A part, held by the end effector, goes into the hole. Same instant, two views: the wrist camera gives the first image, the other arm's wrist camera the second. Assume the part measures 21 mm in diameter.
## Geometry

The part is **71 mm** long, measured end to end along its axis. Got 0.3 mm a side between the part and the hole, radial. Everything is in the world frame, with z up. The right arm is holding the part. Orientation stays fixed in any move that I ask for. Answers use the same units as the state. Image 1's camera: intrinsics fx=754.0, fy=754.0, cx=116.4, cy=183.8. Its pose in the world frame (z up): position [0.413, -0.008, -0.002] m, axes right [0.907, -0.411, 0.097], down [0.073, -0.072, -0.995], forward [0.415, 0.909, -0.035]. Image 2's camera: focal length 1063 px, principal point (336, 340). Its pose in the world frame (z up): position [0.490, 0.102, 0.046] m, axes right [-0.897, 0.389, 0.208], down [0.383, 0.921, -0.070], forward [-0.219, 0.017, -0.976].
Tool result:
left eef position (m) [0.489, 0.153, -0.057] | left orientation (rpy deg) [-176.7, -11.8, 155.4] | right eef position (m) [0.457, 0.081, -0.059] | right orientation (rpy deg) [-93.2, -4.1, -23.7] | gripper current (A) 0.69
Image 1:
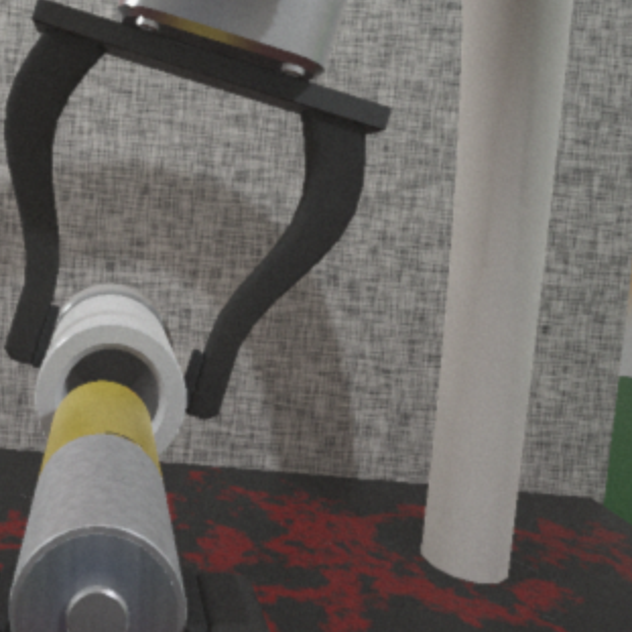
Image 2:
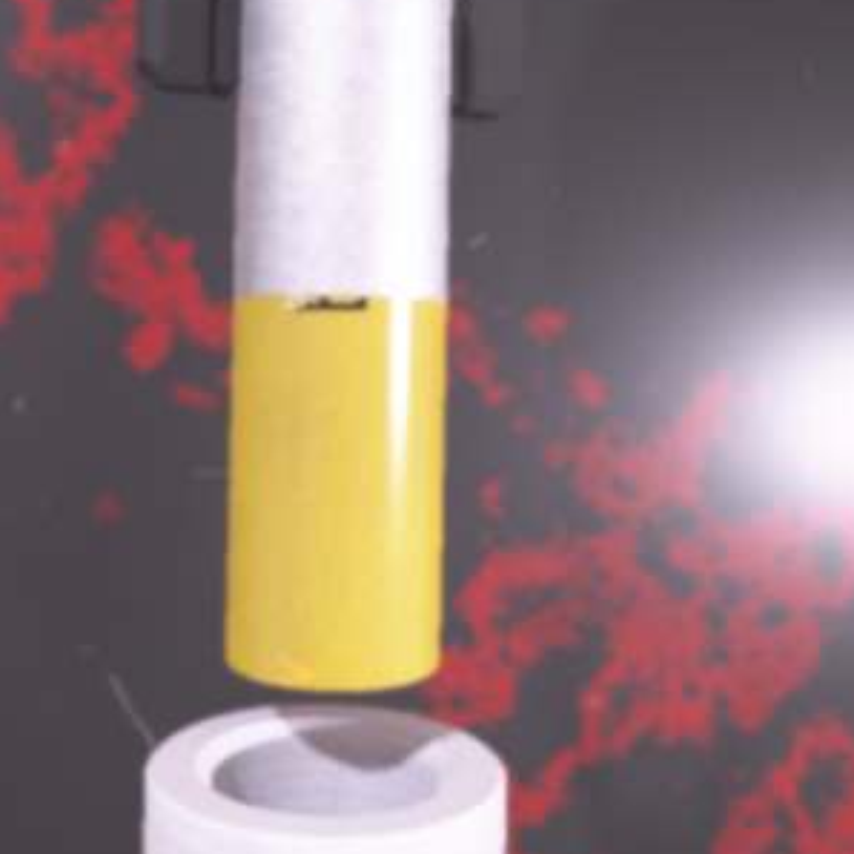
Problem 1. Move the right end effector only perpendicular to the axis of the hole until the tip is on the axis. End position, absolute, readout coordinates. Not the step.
[0.458, 0.081, -0.054]
